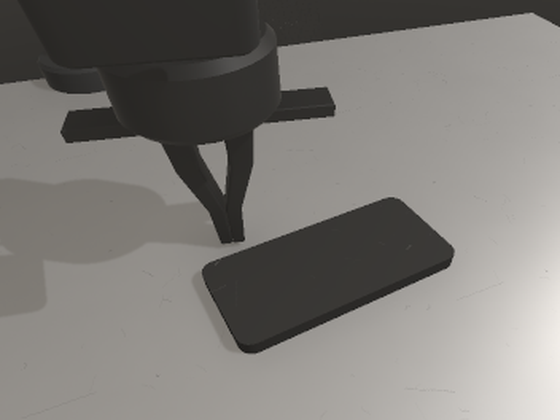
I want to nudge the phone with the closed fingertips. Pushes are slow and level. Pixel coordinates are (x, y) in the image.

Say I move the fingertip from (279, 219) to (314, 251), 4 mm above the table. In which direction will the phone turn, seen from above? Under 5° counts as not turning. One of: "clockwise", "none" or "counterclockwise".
none
